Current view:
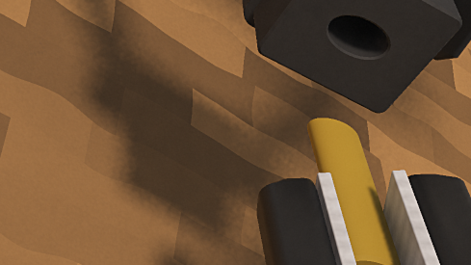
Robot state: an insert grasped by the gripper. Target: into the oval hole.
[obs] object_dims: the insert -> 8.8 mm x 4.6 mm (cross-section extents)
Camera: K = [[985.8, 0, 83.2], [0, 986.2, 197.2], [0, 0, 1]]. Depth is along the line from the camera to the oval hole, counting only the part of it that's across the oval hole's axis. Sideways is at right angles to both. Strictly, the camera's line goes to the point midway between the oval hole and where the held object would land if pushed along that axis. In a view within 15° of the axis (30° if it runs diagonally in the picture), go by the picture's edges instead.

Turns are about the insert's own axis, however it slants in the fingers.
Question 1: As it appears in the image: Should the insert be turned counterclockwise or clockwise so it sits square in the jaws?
Counterclockwise
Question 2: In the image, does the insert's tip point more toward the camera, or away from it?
Away
